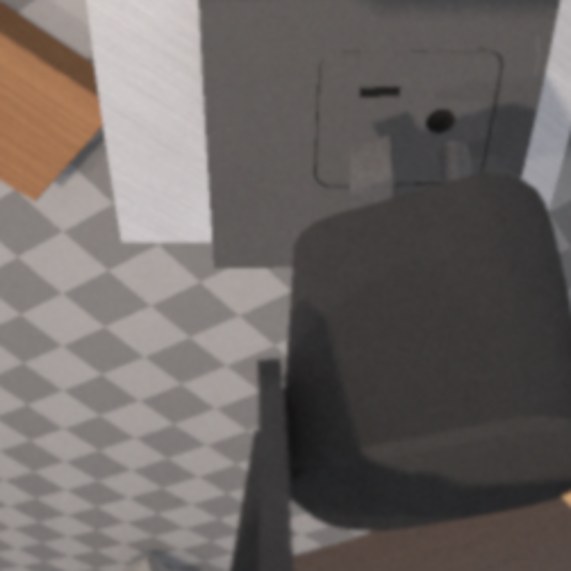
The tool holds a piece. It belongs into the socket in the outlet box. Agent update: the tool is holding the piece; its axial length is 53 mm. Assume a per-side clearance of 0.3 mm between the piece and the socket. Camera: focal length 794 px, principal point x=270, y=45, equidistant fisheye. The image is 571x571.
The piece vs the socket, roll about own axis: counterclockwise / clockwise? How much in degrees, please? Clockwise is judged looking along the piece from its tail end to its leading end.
26° counterclockwise
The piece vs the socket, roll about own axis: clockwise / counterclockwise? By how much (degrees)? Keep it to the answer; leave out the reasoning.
26° counterclockwise
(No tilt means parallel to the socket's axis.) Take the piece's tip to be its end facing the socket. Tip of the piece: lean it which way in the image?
Left
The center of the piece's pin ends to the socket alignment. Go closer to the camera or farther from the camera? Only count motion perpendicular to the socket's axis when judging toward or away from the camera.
farther
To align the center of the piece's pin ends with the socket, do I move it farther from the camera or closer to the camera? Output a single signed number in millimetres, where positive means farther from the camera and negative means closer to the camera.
2.4
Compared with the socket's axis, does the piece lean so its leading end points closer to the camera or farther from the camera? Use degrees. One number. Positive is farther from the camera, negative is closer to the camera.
-3
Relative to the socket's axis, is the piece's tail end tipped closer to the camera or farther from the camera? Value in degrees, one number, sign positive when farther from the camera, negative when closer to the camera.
3
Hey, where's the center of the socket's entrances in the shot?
x=406, y=122
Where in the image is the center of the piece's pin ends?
x=417, y=161
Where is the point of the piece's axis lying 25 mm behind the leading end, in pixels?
x=428, y=292
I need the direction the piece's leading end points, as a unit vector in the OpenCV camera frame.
[0.07, -0.58, 0.81]
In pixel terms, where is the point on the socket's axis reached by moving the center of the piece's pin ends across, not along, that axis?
x=421, y=172
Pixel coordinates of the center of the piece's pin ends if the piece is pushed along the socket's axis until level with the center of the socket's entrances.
x=403, y=111
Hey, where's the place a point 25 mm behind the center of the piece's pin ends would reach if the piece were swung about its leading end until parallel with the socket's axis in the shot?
x=449, y=282
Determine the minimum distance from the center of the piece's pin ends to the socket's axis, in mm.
2.4
